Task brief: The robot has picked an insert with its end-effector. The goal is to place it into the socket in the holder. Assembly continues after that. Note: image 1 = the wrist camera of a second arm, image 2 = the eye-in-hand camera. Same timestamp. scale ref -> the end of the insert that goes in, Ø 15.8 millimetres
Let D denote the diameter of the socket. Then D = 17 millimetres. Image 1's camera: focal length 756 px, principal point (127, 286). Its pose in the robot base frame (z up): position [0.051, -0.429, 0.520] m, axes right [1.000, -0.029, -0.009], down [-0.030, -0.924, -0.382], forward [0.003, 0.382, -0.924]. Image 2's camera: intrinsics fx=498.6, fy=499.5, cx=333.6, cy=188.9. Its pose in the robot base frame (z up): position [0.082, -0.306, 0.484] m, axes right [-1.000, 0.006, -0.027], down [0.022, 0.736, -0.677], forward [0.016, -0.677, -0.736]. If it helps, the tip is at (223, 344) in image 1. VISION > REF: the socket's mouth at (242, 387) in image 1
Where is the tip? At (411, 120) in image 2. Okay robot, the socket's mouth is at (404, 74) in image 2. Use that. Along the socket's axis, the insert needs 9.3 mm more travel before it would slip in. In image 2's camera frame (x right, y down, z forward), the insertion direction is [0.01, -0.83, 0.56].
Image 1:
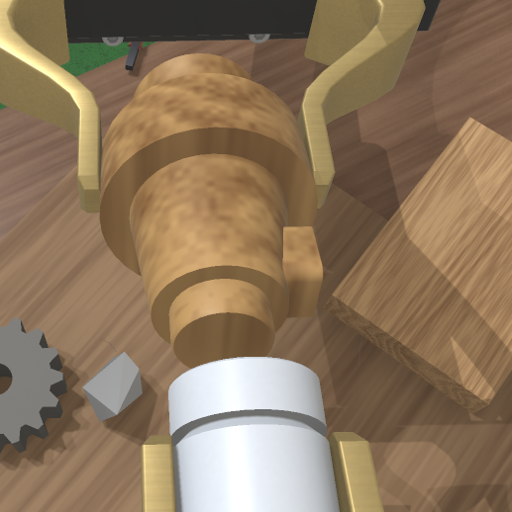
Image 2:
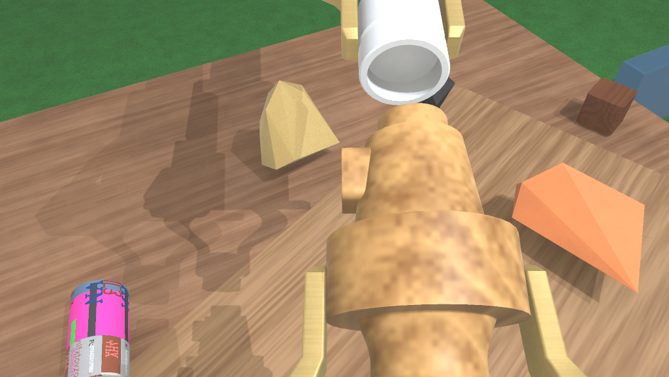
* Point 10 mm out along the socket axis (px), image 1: (236, 323)
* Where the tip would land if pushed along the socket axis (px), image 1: (228, 402)

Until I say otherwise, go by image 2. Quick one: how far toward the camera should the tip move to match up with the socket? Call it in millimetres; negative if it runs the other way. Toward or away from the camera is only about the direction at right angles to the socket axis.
5.5

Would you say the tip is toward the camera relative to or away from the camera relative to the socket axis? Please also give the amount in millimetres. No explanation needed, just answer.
Away, 5.5 mm
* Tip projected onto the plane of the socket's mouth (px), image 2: (408, 91)
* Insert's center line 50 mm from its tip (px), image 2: (427, 352)

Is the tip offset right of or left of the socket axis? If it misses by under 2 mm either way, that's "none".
none

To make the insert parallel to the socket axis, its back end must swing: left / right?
Right
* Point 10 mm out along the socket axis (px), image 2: (407, 106)

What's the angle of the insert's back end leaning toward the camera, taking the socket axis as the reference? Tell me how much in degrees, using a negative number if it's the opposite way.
-11
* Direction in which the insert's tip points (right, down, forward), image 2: [0.00, -0.92, 0.38]
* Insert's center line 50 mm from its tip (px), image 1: (198, 143)

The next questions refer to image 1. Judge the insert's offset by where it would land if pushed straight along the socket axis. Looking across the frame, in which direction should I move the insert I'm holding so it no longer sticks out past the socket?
To the right.
